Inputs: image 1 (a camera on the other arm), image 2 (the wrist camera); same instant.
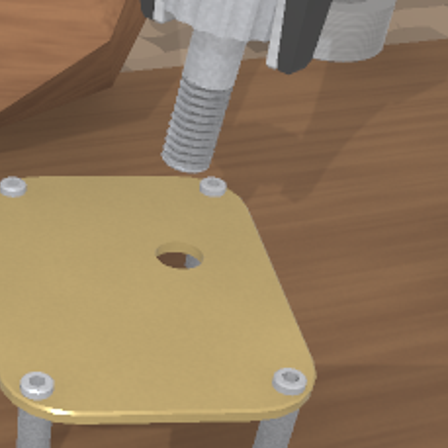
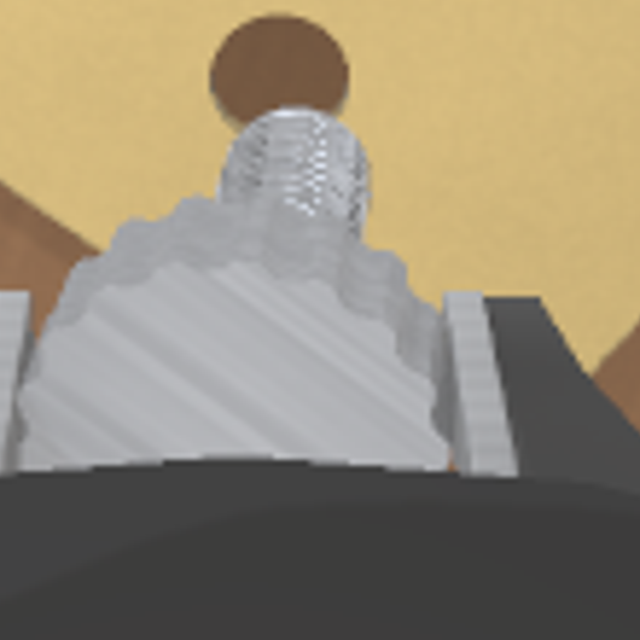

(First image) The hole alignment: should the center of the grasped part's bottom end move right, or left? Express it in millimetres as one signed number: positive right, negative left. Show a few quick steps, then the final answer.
Tip at (185, 160), hole at (179, 255)
Gap along the axis ≈ 17.0 mm
Pushed straight in, it lands at (169, 254)
Its miss has a component of 9.7 px left
Scale that way ≈ 5.94 px/mm
Offset = 9.7 / 5.94 = 1.6 mm
Final answer: 1.6
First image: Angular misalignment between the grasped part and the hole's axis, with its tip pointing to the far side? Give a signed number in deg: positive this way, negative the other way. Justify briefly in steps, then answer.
If it were straight, the grasped part would be seen about 63° from end-on
It's seen about 62° from end-on
Its back end leans 63 - 62 = 1° to the near side, so its tip points to the far side
Final answer: 1
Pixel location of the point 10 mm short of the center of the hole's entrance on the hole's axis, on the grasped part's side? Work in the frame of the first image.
(188, 201)
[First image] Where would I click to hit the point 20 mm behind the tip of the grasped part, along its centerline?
(220, 33)
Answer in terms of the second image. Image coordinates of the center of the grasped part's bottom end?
(298, 173)
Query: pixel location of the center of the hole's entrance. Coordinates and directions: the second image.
(279, 81)
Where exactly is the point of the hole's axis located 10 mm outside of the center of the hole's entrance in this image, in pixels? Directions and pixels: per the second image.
(277, 143)
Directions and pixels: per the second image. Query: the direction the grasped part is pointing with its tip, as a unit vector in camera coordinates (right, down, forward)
[0.12, -0.48, 0.87]
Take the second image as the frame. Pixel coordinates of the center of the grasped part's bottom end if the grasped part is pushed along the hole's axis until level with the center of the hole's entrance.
(300, 63)
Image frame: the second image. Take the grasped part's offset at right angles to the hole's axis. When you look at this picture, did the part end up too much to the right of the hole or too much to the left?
right
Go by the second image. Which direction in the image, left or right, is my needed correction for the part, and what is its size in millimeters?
Left, 1.2 mm
